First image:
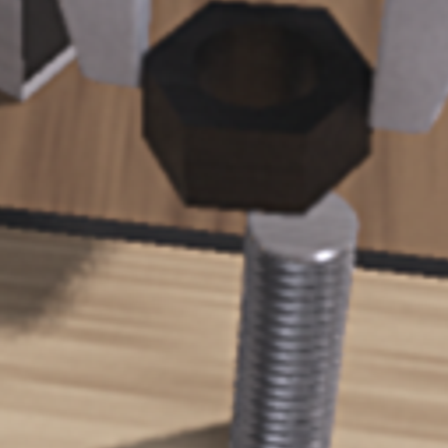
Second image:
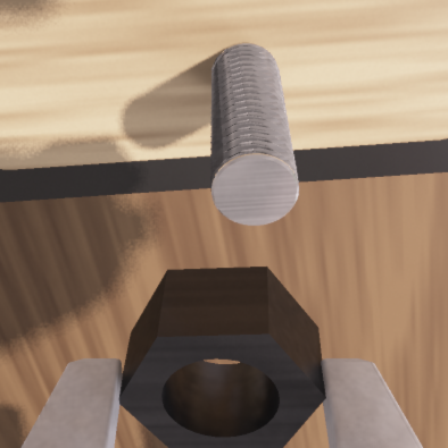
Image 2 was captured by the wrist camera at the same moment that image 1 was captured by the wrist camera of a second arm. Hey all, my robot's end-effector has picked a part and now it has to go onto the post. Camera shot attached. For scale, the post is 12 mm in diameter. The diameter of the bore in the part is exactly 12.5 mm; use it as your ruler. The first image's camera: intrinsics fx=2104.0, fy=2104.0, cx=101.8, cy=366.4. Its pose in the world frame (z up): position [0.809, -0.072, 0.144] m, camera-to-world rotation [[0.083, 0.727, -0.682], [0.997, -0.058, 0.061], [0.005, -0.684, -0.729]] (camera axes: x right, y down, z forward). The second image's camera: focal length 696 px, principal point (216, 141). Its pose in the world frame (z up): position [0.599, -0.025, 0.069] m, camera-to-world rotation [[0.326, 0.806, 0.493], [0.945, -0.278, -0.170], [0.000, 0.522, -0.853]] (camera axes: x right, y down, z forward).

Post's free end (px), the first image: (302, 219)
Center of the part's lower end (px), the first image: (255, 148)
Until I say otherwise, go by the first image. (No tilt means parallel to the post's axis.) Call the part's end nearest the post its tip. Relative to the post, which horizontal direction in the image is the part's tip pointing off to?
Right
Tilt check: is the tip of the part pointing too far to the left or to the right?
right
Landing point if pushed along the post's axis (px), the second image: (222, 241)
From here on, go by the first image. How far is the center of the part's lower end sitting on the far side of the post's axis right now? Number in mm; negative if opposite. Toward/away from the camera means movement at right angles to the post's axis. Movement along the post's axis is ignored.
-7.7
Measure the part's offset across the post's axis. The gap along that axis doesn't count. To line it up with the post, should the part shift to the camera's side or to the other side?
the other side
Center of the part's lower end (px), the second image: (223, 327)
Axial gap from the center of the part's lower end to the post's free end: 15.8 mm
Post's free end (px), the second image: (255, 192)
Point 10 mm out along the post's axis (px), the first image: (310, 146)
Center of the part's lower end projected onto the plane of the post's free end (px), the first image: (246, 266)
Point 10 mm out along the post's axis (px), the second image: (259, 241)
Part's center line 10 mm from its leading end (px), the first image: (257, 65)
